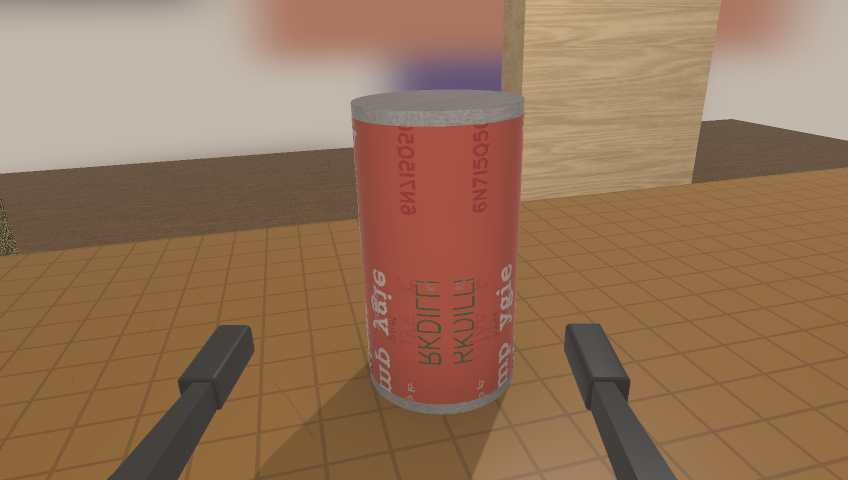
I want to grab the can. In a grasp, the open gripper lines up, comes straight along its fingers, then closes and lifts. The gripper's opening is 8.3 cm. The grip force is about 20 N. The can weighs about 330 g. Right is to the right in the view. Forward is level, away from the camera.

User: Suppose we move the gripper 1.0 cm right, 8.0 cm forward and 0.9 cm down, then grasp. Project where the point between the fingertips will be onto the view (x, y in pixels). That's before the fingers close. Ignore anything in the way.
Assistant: (437, 252)

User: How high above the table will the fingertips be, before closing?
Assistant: 6.1 cm

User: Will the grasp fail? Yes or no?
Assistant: No

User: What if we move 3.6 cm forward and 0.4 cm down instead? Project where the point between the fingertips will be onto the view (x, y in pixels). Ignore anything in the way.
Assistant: (410, 289)

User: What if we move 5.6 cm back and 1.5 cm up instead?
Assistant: (393, 450)

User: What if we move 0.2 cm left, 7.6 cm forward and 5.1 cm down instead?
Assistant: (411, 344)

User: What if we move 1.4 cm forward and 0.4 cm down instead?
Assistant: (409, 323)
